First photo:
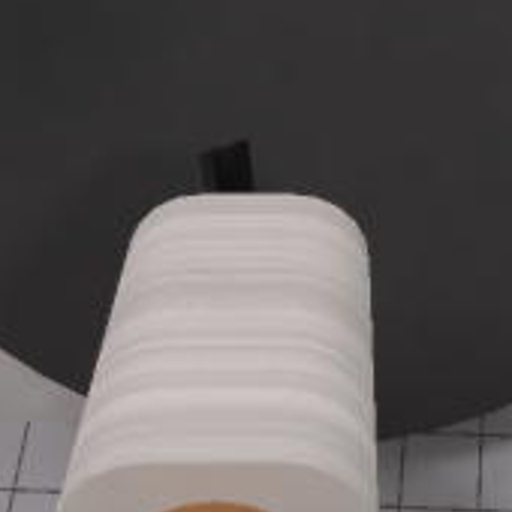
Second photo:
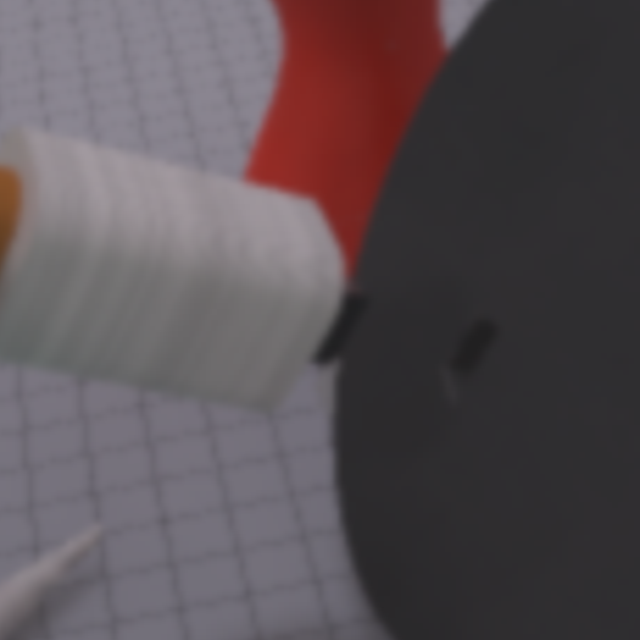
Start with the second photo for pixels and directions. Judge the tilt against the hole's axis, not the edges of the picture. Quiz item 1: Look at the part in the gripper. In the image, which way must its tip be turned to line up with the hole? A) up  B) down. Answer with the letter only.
B
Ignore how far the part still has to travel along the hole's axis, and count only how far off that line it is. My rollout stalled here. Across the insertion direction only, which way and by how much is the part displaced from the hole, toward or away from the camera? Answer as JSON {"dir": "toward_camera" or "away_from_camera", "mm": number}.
{"dir": "toward_camera", "mm": 7.3}
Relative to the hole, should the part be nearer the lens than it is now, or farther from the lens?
Farther
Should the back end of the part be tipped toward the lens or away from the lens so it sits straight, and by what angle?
Away from the lens, 2°
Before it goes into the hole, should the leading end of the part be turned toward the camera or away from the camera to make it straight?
toward
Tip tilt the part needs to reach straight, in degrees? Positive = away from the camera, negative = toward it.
-2°
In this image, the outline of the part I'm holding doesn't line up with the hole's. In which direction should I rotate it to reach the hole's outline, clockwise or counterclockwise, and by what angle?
Counterclockwise, 5°.
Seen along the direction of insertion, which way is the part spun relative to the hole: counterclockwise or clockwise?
It's spun clockwise.
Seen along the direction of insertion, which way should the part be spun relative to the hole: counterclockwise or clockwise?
It should be spun counterclockwise.
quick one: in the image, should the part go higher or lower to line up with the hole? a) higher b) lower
a
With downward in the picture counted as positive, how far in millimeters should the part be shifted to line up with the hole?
-0.9 mm
